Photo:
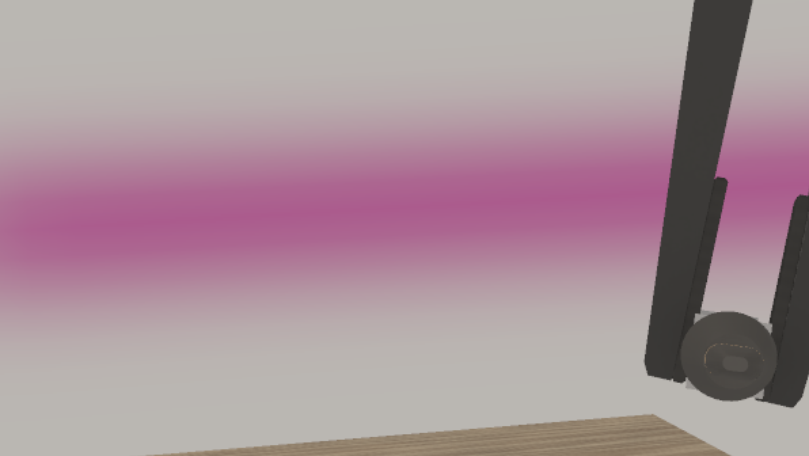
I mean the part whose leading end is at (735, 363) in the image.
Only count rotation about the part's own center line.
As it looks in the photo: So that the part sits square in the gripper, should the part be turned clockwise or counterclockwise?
Clockwise
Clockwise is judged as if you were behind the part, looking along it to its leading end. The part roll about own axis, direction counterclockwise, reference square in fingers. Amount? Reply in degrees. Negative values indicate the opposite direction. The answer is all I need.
-5
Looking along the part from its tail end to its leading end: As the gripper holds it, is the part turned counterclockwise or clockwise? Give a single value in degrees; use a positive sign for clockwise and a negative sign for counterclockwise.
5
